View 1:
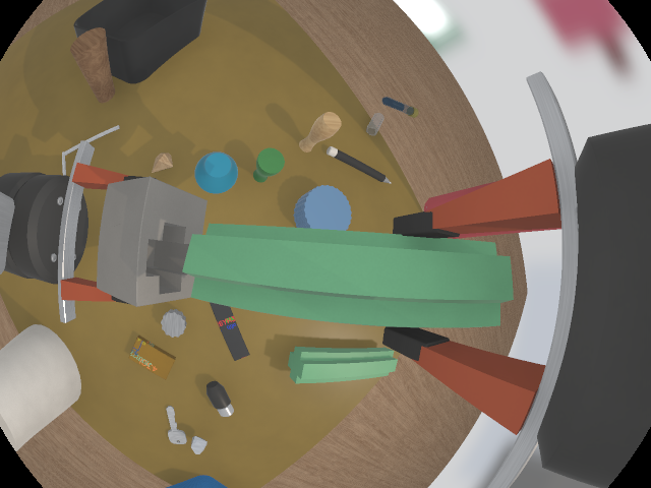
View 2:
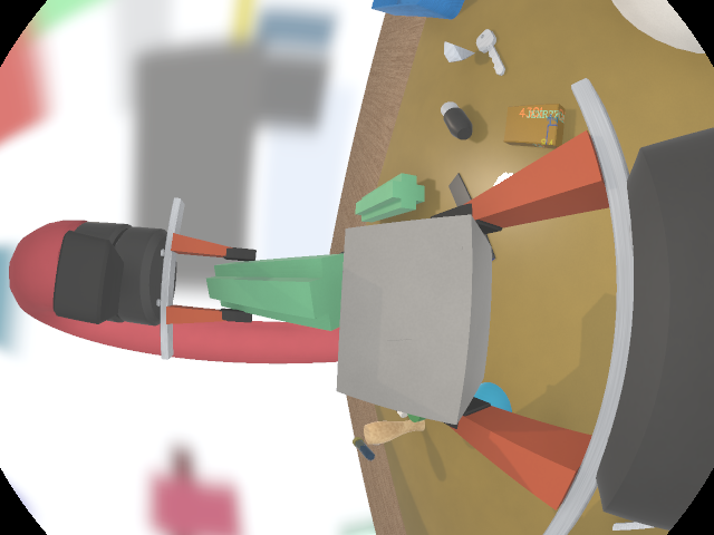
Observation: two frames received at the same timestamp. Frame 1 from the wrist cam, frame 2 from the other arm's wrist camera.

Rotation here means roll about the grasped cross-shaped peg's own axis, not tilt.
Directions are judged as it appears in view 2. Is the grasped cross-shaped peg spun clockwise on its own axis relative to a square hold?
No

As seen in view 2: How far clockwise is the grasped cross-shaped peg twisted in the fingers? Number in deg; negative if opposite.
-16

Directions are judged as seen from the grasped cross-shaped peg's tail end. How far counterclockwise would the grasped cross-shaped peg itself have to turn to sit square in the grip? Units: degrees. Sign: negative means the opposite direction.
16
